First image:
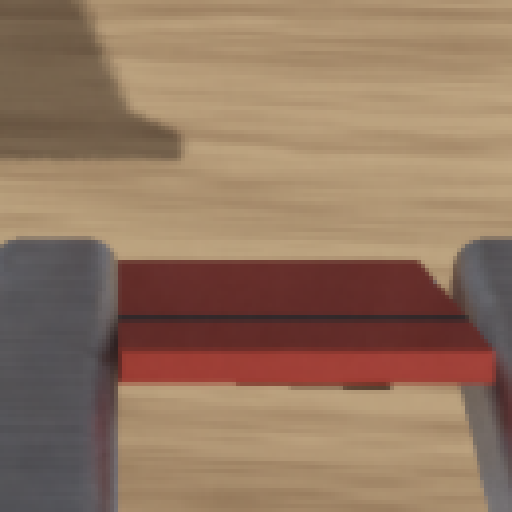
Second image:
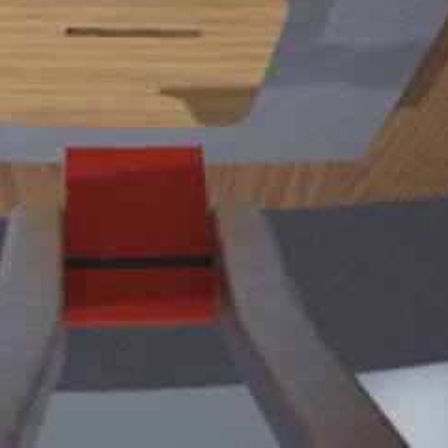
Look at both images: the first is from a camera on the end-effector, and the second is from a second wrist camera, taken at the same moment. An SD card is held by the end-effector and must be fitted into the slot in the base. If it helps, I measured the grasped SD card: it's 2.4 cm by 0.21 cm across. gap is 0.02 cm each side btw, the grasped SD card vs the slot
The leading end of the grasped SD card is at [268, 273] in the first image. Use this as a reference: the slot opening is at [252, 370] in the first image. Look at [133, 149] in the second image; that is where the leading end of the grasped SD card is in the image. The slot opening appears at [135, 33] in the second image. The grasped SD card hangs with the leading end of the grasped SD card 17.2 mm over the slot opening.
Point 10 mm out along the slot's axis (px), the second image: [137, 80]
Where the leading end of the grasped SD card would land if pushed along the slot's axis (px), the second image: [129, 68]
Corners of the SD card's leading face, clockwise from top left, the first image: [118, 260], [419, 260], [419, 287], [118, 287]
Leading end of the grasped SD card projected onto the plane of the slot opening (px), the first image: [254, 237]
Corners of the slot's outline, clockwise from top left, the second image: [66, 27], [204, 29], [202, 38], [65, 36]
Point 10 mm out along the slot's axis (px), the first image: [260, 398]

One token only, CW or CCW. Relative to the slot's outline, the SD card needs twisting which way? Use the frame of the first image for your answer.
CW

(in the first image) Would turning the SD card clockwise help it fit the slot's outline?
Yes.

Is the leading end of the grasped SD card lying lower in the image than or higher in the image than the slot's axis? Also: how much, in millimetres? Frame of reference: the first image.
Higher, 11 mm
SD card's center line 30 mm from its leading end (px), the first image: [303, 359]
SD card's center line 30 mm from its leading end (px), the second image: [140, 311]
